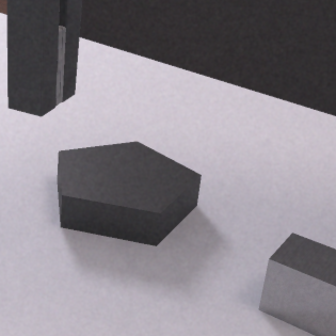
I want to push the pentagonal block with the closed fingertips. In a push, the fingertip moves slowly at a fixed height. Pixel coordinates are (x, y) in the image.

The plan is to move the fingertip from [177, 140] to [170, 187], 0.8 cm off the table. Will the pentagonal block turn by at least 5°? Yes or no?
Yes
